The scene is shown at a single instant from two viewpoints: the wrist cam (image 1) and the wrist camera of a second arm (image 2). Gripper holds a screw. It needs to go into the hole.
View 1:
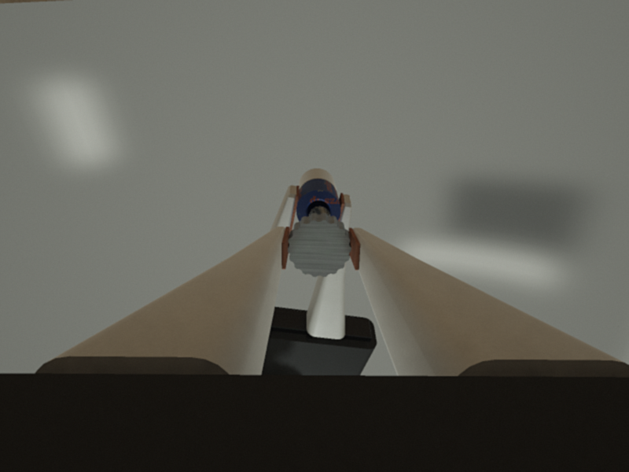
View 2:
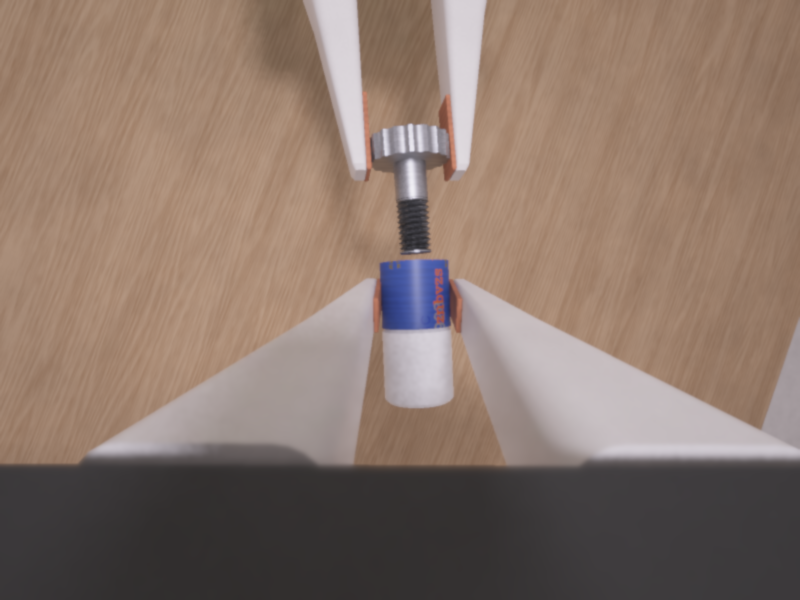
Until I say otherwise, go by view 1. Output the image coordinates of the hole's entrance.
[318, 211]
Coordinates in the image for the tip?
[319, 216]
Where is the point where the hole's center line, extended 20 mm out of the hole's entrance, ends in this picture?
[319, 225]
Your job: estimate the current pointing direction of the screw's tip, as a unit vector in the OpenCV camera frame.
[0.02, -0.42, 0.91]
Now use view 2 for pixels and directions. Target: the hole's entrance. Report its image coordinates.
[413, 261]
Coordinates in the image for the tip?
[415, 253]
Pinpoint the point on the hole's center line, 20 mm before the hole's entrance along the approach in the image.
[411, 206]
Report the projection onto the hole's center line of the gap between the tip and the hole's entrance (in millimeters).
3 mm
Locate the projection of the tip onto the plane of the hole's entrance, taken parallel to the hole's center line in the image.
[416, 261]
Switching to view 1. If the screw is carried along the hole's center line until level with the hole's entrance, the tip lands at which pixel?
[319, 214]
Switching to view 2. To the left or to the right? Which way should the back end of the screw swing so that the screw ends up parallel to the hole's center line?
right
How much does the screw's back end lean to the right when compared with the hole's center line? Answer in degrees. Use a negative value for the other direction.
-2
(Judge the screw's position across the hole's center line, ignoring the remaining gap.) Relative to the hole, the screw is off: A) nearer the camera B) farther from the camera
A
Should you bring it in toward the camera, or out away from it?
Out away from it
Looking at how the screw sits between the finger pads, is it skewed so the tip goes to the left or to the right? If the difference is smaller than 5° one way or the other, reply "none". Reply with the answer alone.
none
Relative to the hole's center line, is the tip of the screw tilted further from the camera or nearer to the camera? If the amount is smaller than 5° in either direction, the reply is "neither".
neither
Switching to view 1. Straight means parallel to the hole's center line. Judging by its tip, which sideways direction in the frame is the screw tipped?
Right
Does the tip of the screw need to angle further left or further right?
Further left
